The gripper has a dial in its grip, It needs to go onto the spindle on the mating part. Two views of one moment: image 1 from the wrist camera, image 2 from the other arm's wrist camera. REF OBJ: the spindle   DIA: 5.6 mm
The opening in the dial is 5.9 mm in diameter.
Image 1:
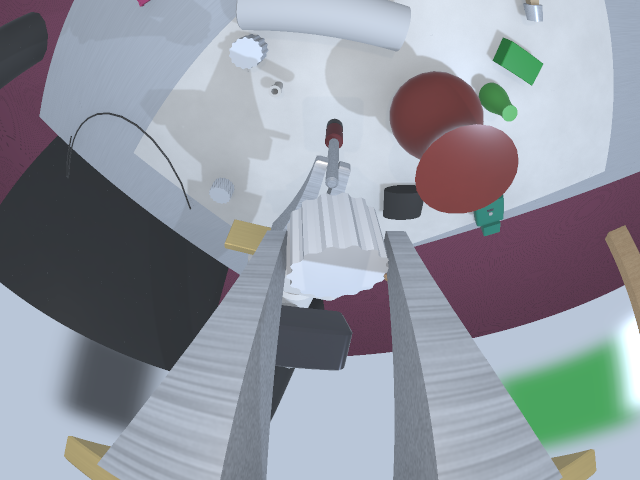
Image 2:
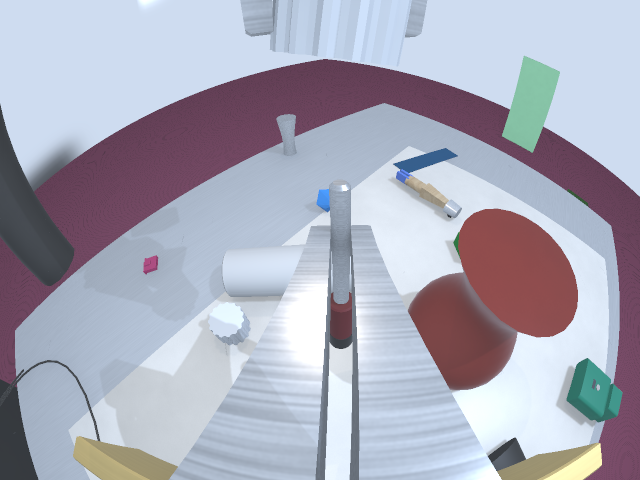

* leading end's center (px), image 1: (332, 226)
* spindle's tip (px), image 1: (331, 184)
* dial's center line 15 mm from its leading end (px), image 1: (337, 267)
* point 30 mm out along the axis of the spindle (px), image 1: (329, 232)
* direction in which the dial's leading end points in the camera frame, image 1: [-0.07, -0.79, 0.60]
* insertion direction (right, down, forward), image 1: [0.07, -0.69, 0.72]
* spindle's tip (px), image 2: (339, 182)
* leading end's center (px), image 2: (335, 53)
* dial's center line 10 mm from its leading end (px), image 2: (340, 12)
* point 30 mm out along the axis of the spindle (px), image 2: (335, 57)
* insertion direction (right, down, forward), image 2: [0.06, 0.77, 0.63]
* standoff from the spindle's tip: 31 mm
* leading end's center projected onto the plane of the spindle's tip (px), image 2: (339, 175)
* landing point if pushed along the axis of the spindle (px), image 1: (334, 176)
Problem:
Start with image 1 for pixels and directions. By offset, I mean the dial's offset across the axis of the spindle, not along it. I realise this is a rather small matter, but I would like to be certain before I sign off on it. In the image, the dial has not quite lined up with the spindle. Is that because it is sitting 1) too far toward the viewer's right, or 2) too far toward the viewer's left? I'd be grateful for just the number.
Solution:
1
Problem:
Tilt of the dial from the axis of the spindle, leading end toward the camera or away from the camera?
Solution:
toward
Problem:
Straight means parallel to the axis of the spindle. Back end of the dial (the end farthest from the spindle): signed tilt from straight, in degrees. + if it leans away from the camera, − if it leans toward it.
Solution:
9°
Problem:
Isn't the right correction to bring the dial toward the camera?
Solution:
No
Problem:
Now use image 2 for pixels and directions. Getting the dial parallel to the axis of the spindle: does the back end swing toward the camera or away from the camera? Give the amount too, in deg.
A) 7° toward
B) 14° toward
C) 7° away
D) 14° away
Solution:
C
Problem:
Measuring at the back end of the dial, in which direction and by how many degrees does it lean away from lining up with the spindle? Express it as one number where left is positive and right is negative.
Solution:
-10°
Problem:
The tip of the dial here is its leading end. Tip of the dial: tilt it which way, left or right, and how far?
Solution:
10° to the right
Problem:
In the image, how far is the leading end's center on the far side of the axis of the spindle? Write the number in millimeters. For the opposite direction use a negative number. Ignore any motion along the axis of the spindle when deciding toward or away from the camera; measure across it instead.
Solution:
4
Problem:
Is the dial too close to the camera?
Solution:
No.
